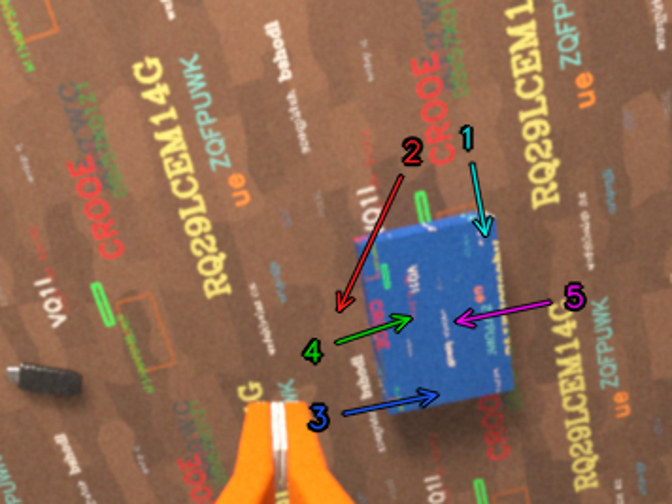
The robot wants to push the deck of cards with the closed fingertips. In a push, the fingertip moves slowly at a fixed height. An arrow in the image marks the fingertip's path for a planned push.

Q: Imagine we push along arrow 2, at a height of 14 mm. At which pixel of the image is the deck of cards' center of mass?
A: (434, 314)

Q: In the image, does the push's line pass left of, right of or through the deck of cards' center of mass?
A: Left of it

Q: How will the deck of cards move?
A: It slides, and turns counterclockwise by about 35° (seen from above).
